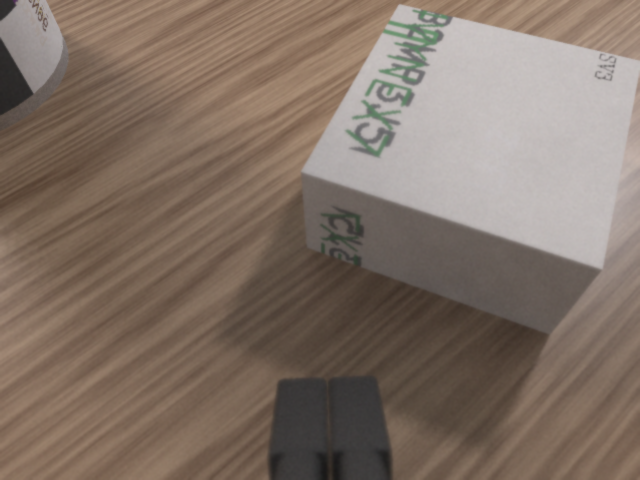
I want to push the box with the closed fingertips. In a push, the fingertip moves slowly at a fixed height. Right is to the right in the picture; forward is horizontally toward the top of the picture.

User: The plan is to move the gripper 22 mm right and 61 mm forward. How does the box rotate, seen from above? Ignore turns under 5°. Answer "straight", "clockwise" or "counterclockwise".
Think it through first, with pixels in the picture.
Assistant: The push goes from [328, 412] to [411, 170].
In the picture, it goes mostly up.
The center of mass is at [469, 157]. Projected to the push's height, it's at [467, 161].
The push's line passes left of the center of mass.
Pushing up, left of the center of mass, turns it clockwise.
Answer: clockwise
